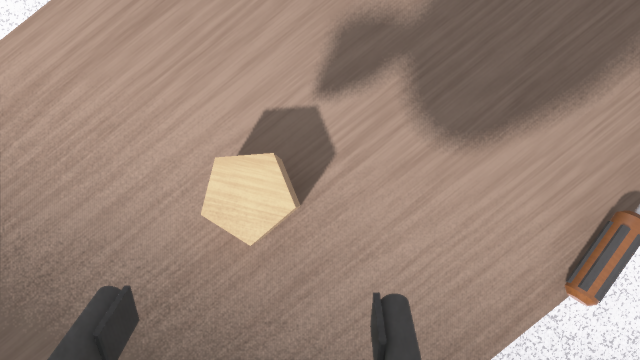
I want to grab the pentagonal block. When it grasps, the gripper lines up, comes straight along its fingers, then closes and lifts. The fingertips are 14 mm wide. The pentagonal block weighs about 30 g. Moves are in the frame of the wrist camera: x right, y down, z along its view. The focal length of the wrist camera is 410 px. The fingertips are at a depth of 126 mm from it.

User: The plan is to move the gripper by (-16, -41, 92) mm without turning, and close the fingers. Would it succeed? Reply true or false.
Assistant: true
